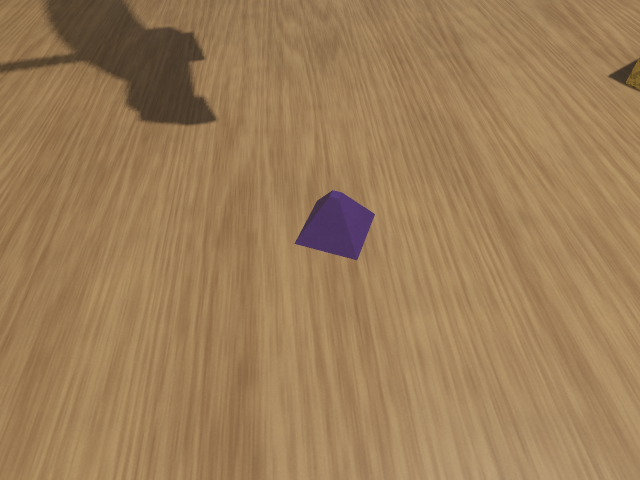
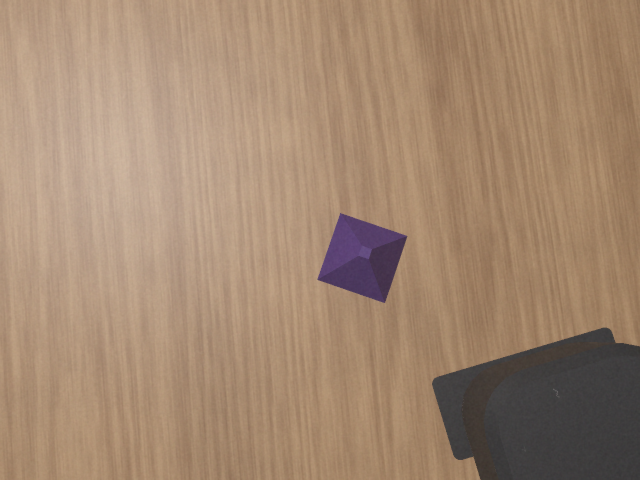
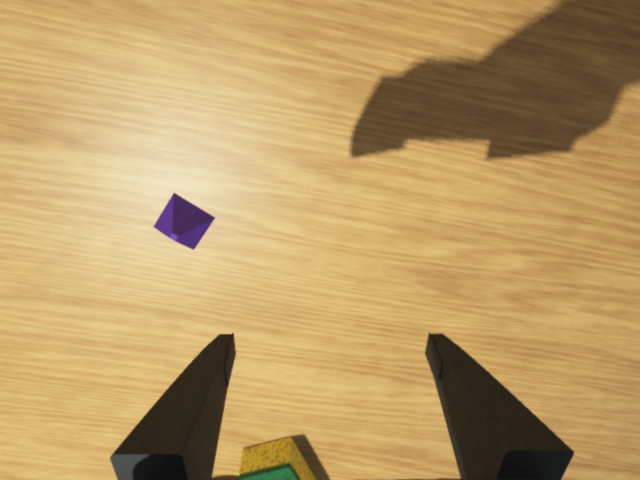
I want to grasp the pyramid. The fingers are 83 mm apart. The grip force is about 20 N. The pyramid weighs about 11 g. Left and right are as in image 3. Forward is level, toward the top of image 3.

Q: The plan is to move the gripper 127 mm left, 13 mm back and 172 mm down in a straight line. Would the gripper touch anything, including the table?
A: Yes
